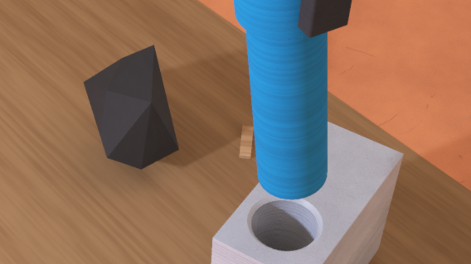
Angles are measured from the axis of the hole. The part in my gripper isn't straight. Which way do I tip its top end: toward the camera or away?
Away from the camera.
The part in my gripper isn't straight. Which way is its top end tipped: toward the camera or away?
Toward the camera.
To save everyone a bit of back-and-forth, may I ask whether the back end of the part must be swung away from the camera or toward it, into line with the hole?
Away
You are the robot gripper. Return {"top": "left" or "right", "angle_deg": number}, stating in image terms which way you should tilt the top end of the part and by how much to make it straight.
{"top": "right", "angle_deg": 6.5}
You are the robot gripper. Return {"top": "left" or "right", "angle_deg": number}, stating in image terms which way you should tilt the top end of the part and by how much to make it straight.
{"top": "right", "angle_deg": 6.5}
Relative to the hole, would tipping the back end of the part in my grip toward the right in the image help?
Yes
